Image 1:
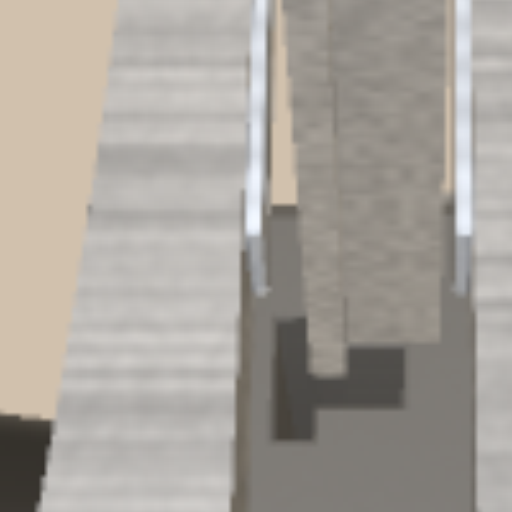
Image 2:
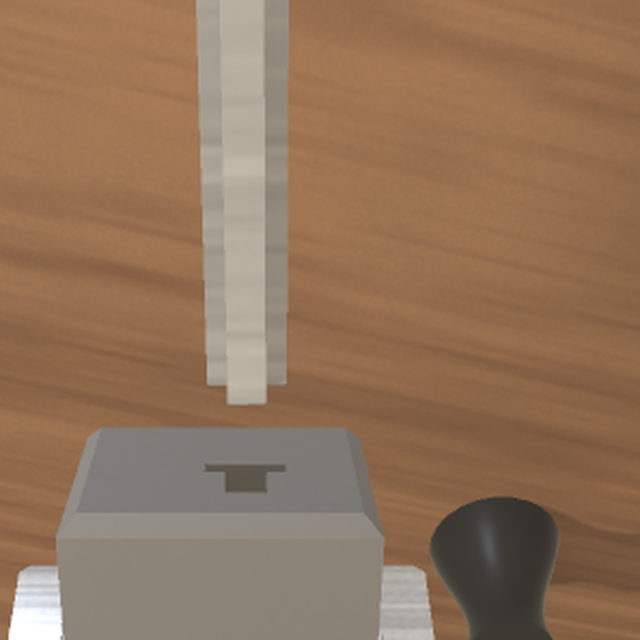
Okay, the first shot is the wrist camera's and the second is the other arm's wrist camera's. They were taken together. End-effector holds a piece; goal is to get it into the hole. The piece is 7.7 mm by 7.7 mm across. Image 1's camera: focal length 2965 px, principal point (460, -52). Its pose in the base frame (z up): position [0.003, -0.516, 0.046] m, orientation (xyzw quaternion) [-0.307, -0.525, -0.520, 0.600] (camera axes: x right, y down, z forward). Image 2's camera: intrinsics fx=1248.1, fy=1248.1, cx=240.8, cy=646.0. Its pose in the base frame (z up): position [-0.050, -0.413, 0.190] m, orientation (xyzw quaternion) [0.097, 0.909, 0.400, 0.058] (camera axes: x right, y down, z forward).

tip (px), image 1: (376, 316)
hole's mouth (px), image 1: (338, 376)
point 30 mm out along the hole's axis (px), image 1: (314, 172)
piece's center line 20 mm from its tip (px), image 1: (373, 179)
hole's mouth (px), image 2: (246, 476)
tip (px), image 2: (246, 392)
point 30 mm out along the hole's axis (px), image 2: (247, 161)
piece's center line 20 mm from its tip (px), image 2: (244, 172)
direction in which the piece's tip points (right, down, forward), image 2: [0.01, 0.86, 0.50]
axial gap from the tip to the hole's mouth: 10 mm
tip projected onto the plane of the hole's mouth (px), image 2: (246, 486)
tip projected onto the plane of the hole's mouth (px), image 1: (381, 375)
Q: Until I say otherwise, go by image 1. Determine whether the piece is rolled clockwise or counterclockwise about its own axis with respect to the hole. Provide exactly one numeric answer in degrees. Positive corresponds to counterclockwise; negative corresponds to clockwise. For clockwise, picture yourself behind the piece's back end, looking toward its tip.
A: 0
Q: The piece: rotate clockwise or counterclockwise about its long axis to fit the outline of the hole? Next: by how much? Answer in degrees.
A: 0 degrees
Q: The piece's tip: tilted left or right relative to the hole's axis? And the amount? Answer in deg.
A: 1 degree left
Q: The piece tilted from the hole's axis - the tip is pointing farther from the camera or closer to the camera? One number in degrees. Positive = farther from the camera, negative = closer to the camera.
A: 1
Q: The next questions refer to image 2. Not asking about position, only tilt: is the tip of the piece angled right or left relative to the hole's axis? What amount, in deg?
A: 1 degree right
